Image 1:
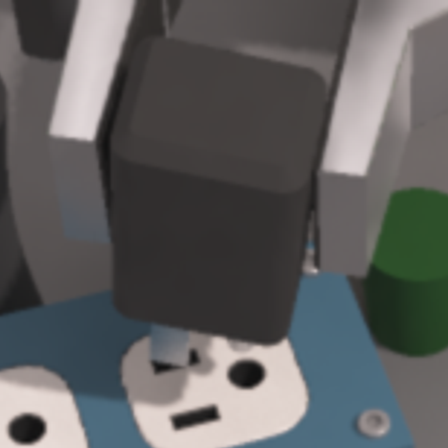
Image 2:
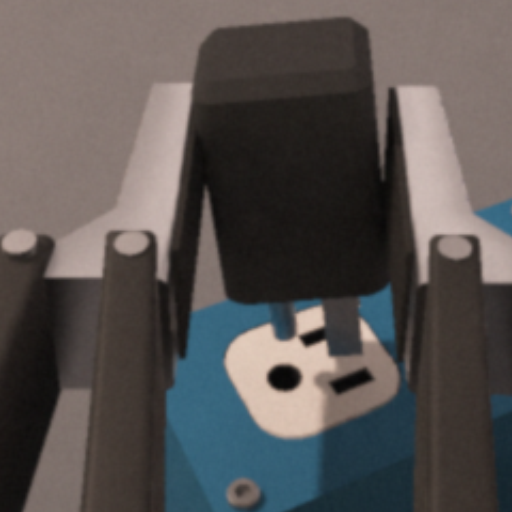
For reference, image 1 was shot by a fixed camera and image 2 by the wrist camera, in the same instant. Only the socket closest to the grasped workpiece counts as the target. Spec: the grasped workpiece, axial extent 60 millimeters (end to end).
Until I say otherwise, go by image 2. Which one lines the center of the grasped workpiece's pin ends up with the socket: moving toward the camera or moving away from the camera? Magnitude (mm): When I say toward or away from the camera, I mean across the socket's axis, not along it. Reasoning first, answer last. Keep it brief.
Image 2: bottom at [317, 332], socket at [312, 366]
Image 1: bottom at [207, 335], socket at [213, 382]
Let g be the gap along the axis, d the offset away from image 2's camera, and s the offset to the right in image 2
s ≈ 0.8 mm
In image 2 it looks 6.2 mm out along the axis: 0.66 g + 0.75 d = 6.2
In image 1 it looks 7.8 mm out along the axis: 0.62 g - 0.75 d + 0.23 s = 7.8
Solving: g = 10.8 mm, d = -1.2 mm
So: Away, 1.2 mm
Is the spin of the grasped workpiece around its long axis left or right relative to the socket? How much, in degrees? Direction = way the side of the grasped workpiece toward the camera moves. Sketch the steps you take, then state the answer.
Across its bottom, its midline runs from [273, 335] to [361, 328]
Matched to the socket, that would run from [277, 349] to [355, 315]
So it's rolled about 27° left
So: Left, 27 degrees
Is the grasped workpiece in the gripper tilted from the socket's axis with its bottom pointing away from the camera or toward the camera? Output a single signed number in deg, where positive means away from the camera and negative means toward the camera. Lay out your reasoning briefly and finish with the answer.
If it were straight, the grasped workpiece would be seen about 43° from end-on
It's seen about 48° from end-on
Its top leans 48 - 43 = 5° away from the camera, so its bottom points toward the camera
So: -5
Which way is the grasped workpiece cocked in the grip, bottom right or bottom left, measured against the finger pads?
Right
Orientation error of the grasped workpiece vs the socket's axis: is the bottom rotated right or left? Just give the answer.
Right
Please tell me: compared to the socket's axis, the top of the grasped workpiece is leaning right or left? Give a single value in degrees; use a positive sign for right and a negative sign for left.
-7
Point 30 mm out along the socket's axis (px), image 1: [202, 264]
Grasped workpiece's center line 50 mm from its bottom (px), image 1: [218, 146]
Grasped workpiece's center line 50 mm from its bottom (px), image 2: [287, 100]
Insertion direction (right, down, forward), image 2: [-0.01, 0.85, 0.53]
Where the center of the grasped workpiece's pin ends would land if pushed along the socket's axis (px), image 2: [316, 371]
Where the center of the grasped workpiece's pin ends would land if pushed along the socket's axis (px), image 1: [211, 375]
